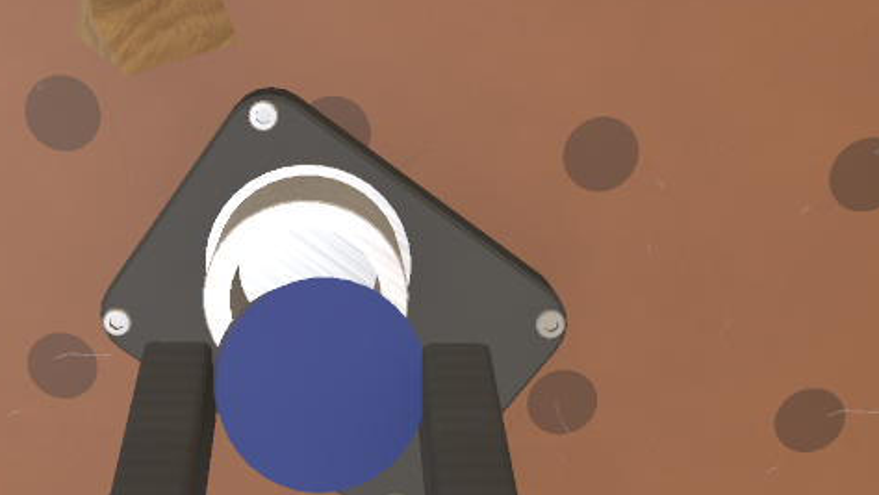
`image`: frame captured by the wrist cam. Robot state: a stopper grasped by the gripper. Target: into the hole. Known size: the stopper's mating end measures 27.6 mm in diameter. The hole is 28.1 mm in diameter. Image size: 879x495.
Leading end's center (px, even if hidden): (292, 371)
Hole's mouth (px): (305, 301)
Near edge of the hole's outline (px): (311, 227)
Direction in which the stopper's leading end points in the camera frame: [-0.21, -0.03, 0.98]
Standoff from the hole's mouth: 33.9 mm
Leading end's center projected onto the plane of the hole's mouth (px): (298, 304)
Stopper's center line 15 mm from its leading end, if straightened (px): (289, 409)
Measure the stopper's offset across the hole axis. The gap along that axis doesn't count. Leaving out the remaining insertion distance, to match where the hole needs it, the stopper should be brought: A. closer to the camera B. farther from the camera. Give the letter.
A
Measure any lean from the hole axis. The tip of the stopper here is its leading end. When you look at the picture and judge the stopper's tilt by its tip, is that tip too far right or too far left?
The tip is too far left.
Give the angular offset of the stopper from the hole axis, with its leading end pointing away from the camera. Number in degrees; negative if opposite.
17
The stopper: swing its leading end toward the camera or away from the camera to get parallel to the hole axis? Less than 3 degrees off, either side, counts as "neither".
Toward
